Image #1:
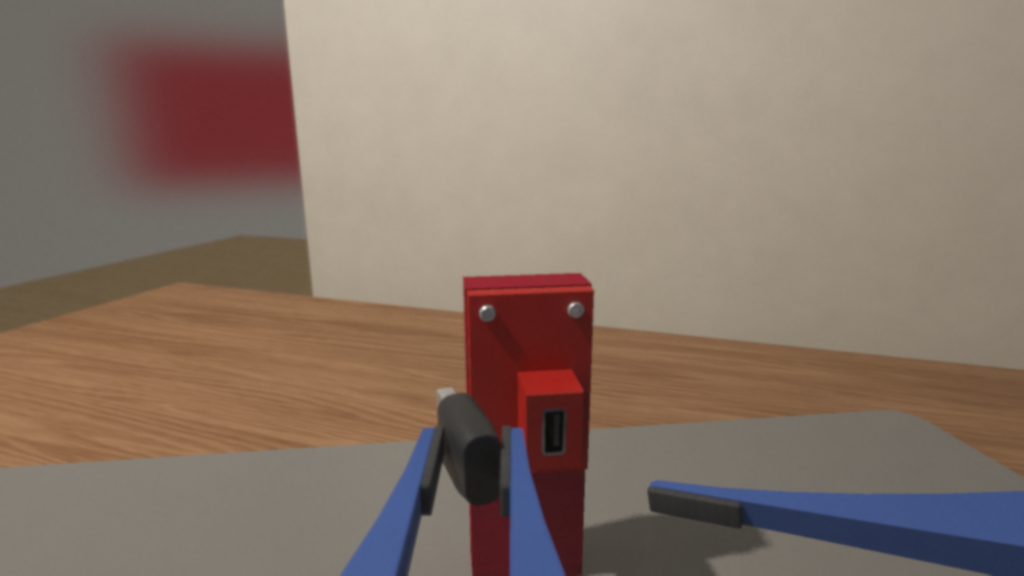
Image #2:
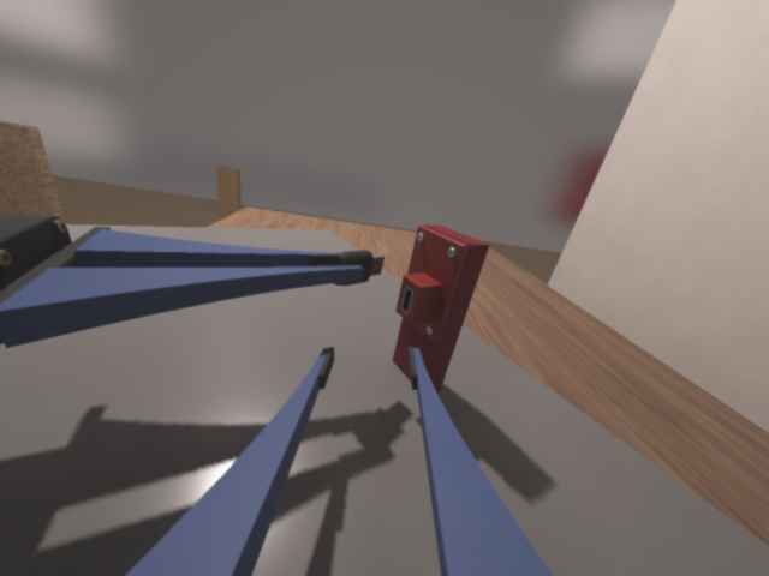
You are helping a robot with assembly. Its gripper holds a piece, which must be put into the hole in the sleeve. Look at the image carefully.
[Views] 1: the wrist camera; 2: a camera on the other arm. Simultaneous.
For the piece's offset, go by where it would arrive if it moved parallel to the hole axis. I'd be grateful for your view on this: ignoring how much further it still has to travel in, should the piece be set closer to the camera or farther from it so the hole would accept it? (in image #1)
farther

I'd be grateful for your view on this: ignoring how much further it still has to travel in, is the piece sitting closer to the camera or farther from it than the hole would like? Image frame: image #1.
closer

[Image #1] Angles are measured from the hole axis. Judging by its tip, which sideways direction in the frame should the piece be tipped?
Right

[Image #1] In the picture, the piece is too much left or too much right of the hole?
Too much left
